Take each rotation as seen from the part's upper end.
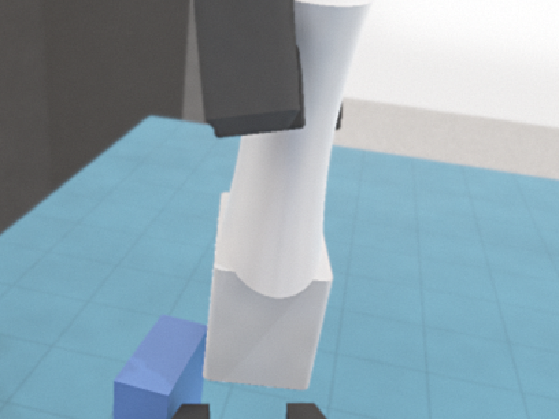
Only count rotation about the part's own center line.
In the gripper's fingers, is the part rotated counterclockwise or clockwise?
counterclockwise
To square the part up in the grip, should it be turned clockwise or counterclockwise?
clockwise
